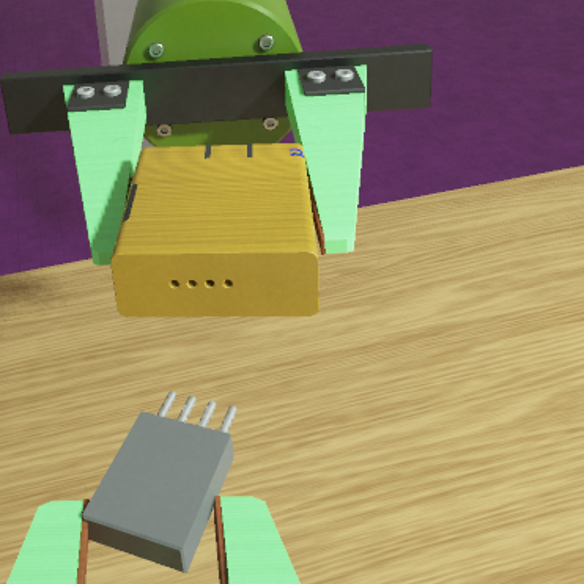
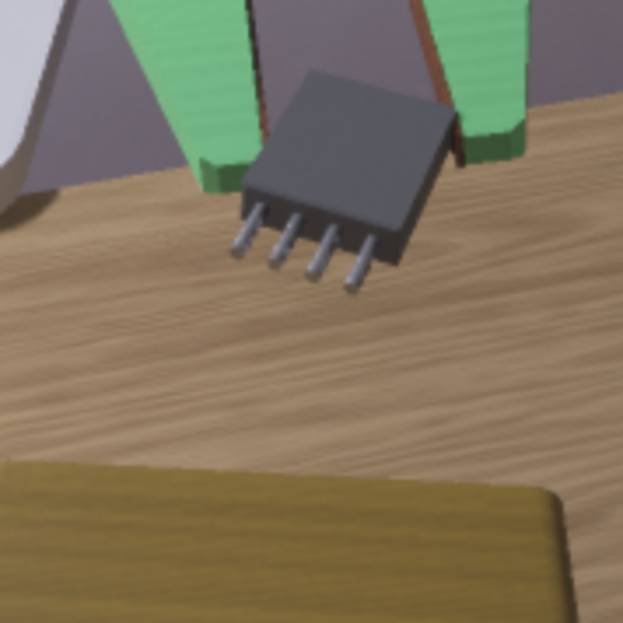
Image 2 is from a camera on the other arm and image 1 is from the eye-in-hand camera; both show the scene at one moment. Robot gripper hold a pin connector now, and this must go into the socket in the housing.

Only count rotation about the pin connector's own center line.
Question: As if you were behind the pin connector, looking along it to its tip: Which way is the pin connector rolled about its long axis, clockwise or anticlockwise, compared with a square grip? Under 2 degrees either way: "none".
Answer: anticlockwise

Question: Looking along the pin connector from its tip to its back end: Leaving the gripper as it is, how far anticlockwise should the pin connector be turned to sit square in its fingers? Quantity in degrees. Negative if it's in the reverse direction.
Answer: 8

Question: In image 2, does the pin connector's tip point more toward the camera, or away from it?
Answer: toward

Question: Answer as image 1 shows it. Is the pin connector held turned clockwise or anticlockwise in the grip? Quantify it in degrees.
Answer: anticlockwise, 8 degrees

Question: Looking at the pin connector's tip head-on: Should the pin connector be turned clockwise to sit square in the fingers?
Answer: no

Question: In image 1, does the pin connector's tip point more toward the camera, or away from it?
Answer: away
